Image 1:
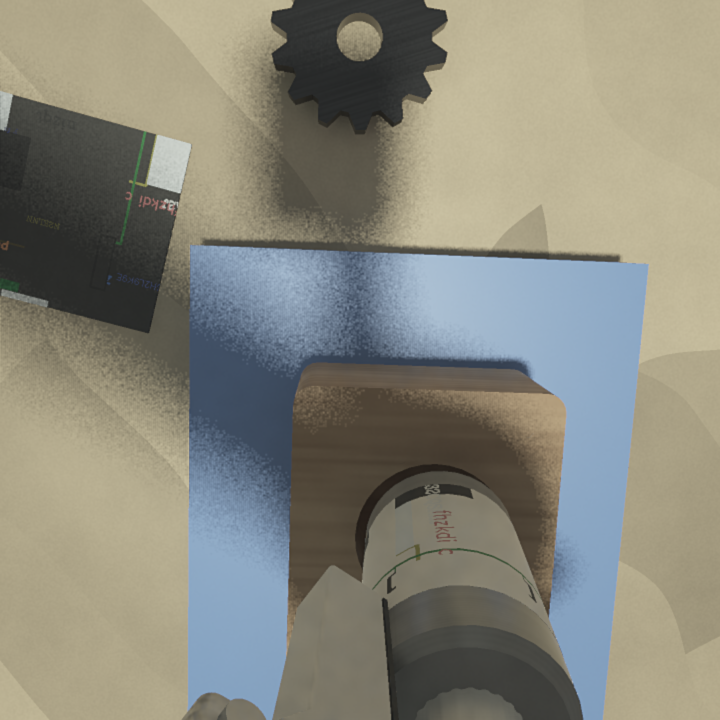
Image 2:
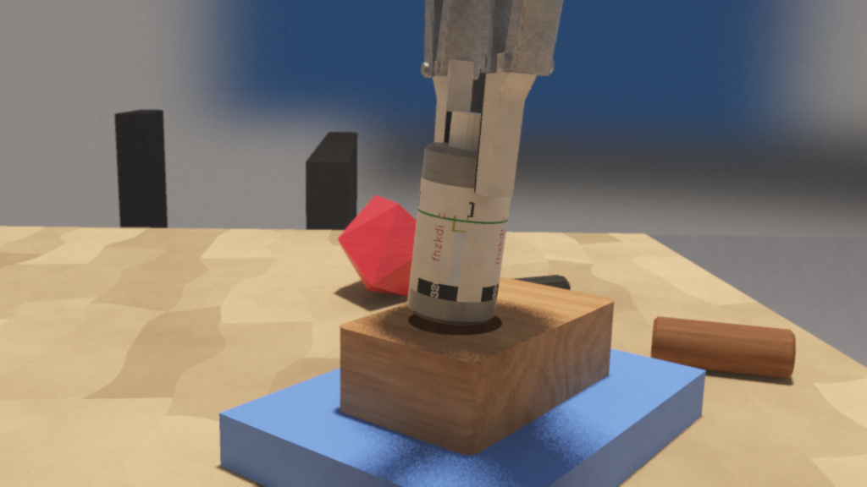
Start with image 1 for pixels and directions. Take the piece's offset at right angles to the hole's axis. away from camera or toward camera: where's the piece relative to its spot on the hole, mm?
toward camera, 1.1 mm
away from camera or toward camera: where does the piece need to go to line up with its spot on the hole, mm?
away from camera, 1.1 mm
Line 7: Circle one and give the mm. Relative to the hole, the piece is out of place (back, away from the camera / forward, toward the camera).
Forward, toward the camera, 1.1 mm
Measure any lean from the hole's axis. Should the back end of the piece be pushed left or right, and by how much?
Right, 5°
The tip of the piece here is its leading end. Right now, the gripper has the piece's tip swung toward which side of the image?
Right
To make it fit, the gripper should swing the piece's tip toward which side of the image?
Left
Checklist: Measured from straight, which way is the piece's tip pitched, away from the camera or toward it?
The tip is pitched 2° toward the camera.
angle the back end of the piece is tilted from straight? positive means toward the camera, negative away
-2°
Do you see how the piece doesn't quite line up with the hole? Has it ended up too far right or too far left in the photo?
It's ended up too far right.
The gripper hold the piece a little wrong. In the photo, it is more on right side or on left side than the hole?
Right side
